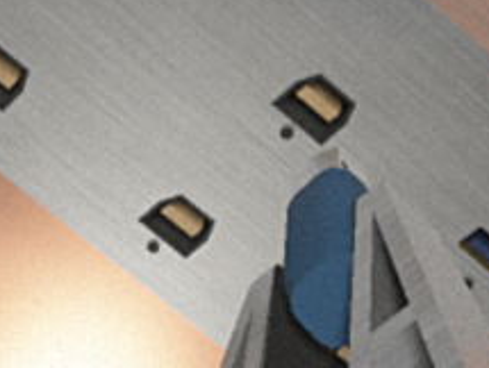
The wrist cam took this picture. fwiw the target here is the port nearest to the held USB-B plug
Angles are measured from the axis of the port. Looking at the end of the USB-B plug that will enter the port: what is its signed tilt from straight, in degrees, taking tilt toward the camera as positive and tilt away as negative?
-20°

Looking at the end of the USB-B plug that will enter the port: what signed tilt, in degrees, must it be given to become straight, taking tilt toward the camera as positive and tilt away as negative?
20°

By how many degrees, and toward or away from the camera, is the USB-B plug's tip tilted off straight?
20 degrees, away from the camera.

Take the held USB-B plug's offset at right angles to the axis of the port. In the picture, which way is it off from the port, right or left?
right

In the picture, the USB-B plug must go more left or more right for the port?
More left

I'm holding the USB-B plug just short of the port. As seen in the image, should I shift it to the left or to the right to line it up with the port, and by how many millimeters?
To the left, 4.4 mm

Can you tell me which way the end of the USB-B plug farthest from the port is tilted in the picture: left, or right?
Right

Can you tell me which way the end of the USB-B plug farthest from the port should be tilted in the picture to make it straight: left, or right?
Left

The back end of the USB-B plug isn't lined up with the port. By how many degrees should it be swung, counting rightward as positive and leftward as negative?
-5°
